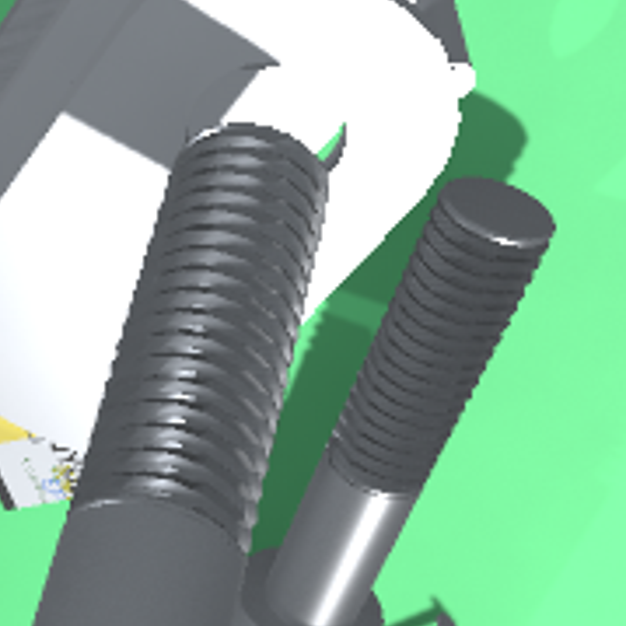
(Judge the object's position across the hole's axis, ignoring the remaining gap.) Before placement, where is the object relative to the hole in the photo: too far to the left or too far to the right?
It's too far to the left.
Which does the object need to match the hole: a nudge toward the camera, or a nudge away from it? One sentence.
It needs a nudge toward the camera.
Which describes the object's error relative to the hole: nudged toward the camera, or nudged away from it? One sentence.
It's nudged away from the camera.
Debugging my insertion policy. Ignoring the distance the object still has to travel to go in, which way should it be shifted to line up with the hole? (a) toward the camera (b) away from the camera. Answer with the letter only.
a
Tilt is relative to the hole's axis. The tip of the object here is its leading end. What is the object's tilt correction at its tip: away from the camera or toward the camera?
The tip needs 11.4° away from the camera.
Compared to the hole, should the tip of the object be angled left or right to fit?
Left.
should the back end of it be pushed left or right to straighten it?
right
